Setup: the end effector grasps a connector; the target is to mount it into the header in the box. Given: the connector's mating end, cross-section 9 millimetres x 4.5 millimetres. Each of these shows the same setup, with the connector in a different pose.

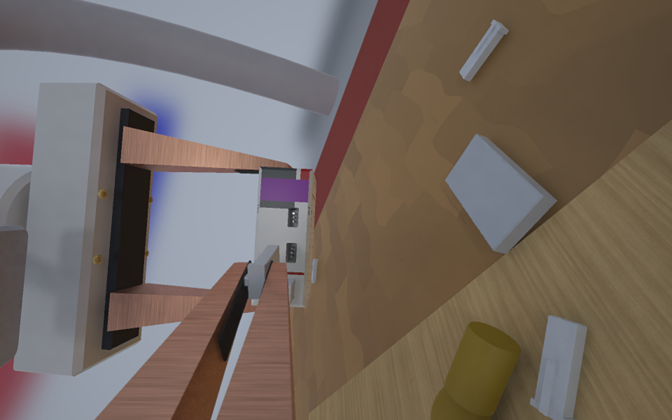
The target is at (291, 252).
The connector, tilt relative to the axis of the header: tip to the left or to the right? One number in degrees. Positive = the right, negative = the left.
1
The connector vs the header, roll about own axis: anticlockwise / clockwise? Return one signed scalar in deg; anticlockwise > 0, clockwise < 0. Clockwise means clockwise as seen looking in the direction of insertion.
3
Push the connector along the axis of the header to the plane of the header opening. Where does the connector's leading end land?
(283, 249)

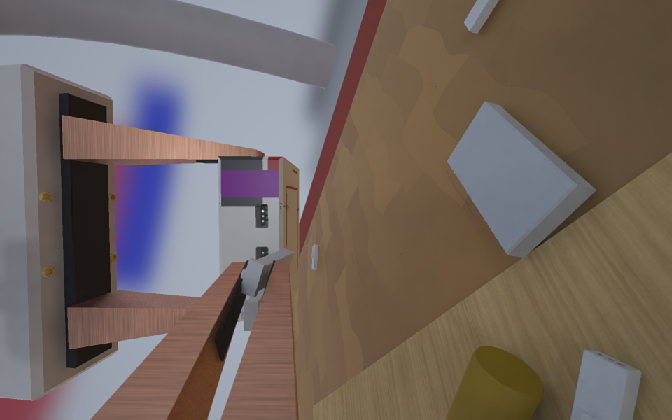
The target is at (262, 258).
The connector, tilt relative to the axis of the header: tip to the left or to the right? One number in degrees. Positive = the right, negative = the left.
12
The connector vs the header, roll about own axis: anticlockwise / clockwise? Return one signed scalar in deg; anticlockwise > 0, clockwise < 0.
-18
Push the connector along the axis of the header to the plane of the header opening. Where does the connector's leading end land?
(287, 258)

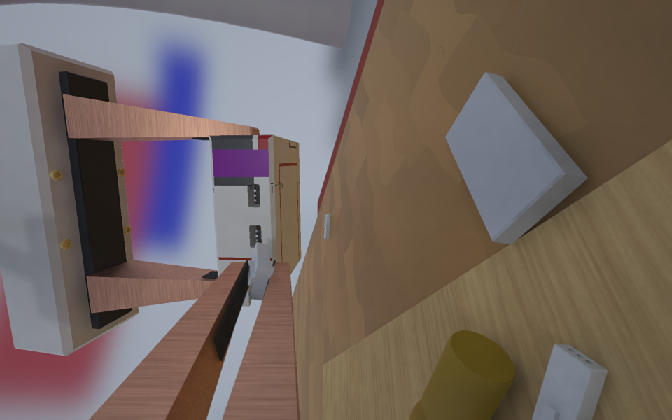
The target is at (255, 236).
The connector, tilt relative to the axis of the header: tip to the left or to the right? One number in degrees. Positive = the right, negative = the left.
-20
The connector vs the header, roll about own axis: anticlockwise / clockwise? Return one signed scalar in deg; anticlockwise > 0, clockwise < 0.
-17
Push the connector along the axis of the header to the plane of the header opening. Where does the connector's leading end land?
(266, 247)

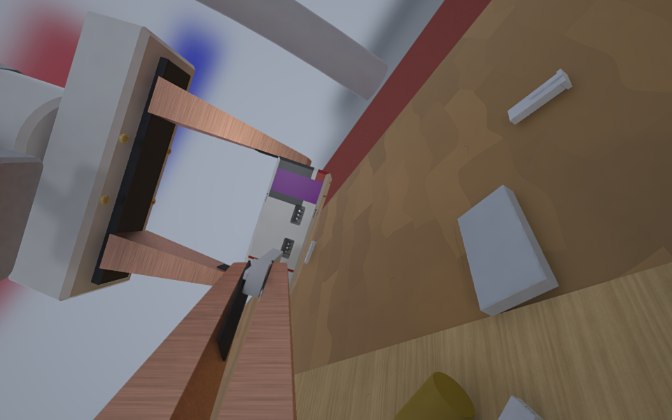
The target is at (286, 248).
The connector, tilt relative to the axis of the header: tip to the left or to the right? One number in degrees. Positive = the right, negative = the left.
0
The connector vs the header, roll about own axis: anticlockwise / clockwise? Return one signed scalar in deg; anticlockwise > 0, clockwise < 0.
0
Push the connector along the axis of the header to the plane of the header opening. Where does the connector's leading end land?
(286, 248)

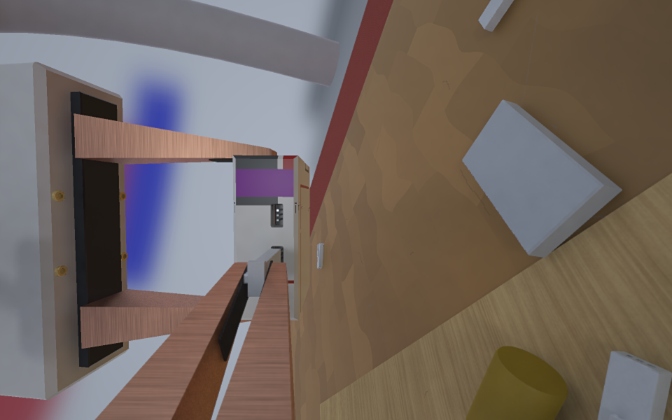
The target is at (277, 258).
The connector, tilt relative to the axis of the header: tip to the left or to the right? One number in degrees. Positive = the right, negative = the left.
0
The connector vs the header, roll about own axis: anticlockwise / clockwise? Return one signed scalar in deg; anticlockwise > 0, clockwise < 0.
0
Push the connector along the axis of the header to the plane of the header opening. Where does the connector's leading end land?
(277, 258)

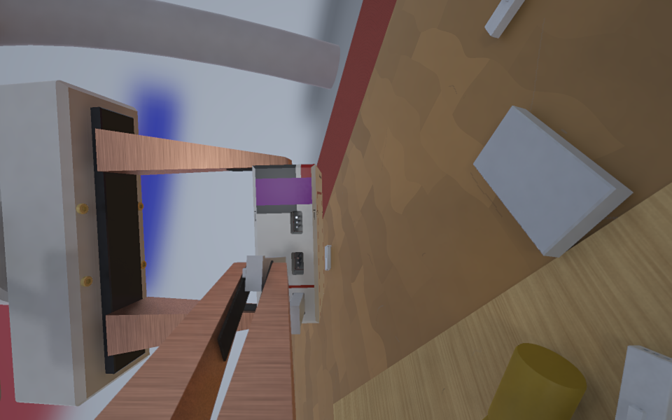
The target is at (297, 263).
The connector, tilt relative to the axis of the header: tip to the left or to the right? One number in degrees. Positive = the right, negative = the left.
5
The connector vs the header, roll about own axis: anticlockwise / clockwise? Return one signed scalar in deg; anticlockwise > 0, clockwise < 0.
-2
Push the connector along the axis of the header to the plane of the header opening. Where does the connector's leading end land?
(284, 263)

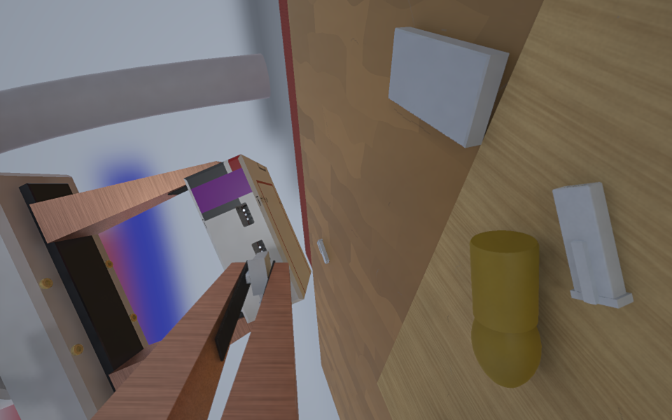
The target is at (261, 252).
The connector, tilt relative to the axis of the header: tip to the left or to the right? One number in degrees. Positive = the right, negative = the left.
-8
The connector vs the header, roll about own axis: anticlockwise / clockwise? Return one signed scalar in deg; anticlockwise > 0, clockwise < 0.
-14
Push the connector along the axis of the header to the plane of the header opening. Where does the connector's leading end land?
(269, 258)
